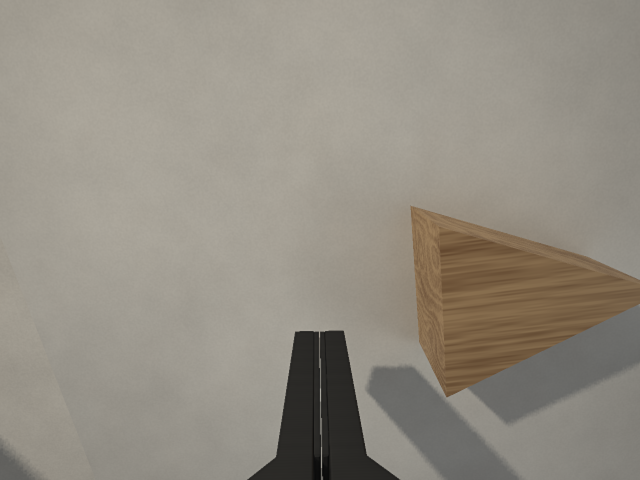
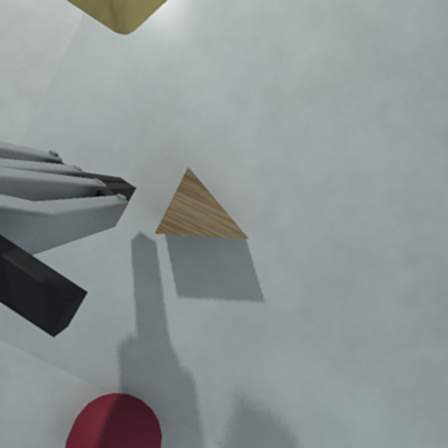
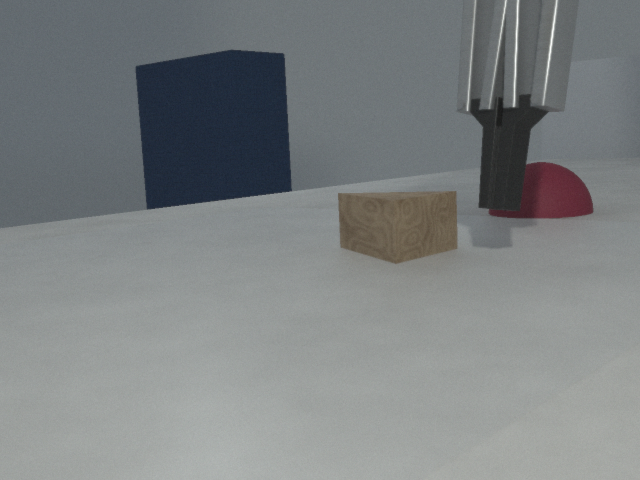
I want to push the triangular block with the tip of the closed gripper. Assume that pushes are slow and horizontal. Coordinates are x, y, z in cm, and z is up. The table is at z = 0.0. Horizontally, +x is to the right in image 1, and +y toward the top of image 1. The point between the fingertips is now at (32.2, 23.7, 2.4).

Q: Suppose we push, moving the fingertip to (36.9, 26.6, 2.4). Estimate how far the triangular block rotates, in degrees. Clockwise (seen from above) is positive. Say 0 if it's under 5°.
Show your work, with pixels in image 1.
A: The push goes from (319, 348) to (483, 256).
In image 1, it goes mostly right.
The center of mass is at (491, 287). Projected to the push's height, it's at (504, 298).
The push's line passes above the center of mass.
Pushing right, above the center of mass, turns it clockwise.
Answer: 22
